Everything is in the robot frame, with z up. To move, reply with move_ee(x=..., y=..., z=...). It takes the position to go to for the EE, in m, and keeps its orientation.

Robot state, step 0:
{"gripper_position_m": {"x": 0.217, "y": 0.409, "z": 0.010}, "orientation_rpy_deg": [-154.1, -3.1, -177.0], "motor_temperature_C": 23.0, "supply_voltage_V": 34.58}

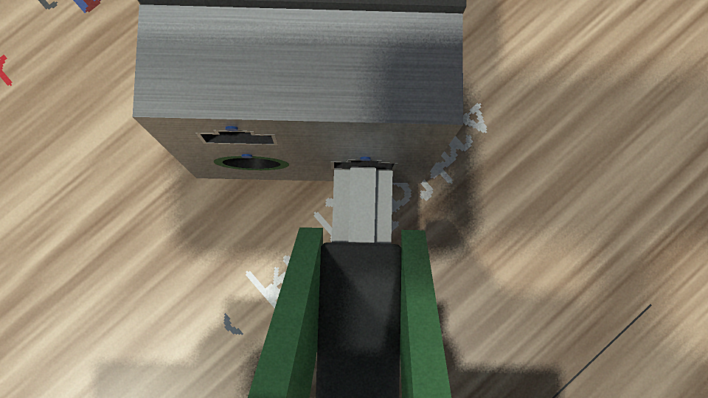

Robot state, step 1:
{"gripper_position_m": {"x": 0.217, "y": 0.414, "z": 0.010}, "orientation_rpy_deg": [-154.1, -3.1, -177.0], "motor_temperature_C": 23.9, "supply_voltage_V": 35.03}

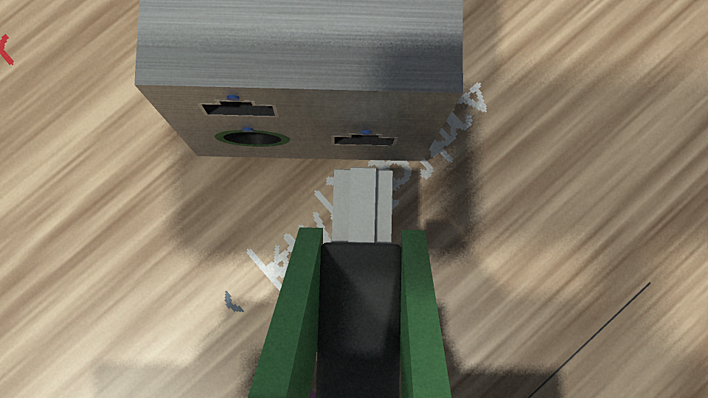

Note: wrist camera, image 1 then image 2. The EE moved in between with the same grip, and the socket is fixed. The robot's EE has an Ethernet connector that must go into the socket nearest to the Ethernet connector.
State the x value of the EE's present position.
0.217
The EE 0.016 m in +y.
move_ee(x=0.217, y=0.430, z=0.010)
